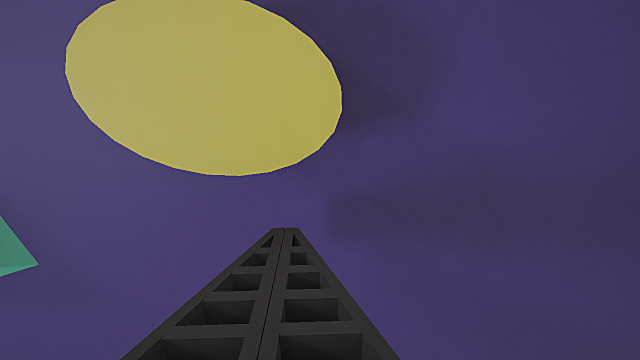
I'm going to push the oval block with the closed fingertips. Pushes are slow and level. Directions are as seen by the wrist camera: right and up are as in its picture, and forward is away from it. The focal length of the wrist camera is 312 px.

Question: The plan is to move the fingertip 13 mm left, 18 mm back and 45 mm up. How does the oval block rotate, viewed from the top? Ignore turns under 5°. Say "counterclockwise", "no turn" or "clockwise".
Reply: no turn
